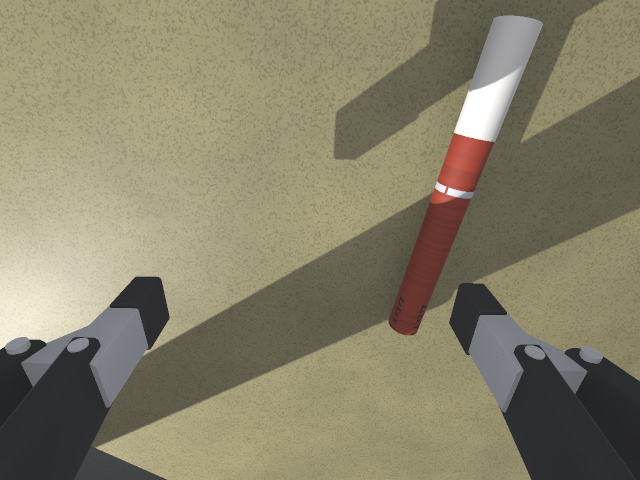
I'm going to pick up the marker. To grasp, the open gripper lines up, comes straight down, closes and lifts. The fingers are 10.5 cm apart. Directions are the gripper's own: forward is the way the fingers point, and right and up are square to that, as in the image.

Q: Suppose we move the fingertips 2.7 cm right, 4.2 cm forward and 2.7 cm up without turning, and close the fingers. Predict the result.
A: It's held firmly, and lifts cleanly.
